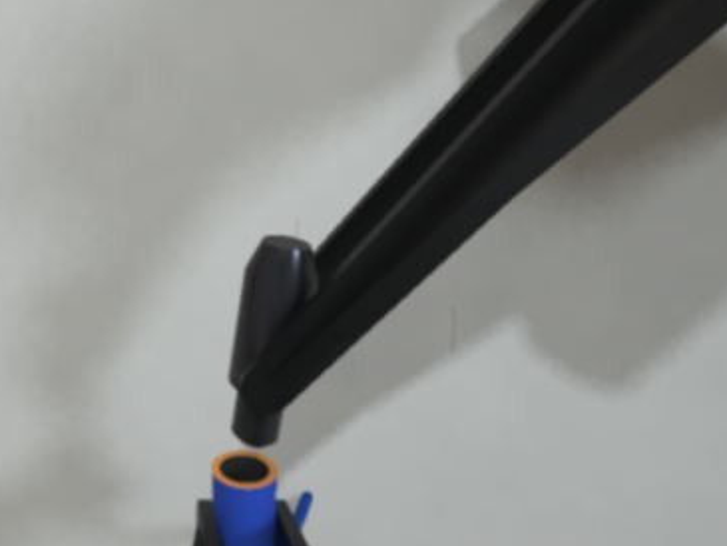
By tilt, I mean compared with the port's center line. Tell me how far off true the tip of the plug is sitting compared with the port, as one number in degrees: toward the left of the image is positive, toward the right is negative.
7°
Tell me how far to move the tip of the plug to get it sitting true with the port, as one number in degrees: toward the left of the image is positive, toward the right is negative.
-7°
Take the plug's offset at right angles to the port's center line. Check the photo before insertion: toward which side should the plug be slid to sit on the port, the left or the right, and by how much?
The left, 2.0 mm
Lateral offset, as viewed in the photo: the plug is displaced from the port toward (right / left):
Right
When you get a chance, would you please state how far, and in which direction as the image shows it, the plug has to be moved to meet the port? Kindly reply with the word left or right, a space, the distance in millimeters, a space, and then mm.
left 2.0 mm
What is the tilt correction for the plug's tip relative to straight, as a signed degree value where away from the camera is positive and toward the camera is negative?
-3°
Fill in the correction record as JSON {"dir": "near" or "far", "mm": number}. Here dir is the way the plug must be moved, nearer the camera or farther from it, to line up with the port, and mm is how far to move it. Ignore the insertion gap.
{"dir": "near", "mm": 2.8}
